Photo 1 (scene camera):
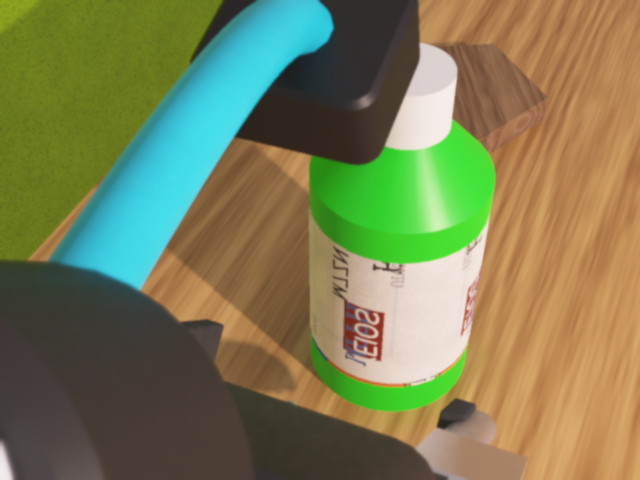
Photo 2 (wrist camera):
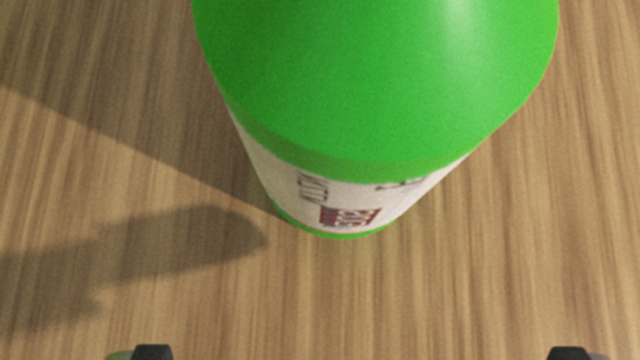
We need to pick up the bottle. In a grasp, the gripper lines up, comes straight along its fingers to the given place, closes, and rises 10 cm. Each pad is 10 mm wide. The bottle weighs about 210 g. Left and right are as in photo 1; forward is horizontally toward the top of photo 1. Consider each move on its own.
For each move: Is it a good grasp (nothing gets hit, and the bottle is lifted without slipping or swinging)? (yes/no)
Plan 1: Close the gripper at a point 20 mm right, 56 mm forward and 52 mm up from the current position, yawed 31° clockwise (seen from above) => yes
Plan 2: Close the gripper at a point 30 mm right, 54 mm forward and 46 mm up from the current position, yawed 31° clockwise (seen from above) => yes
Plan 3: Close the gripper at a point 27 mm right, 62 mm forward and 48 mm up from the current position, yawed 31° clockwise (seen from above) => yes
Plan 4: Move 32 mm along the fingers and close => no
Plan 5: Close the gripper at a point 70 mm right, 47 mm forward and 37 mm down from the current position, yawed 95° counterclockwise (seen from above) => no
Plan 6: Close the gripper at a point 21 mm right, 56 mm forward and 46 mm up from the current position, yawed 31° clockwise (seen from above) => yes
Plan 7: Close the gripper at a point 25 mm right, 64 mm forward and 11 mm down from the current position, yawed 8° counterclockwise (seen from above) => yes
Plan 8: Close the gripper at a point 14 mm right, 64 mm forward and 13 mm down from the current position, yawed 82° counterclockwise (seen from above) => yes
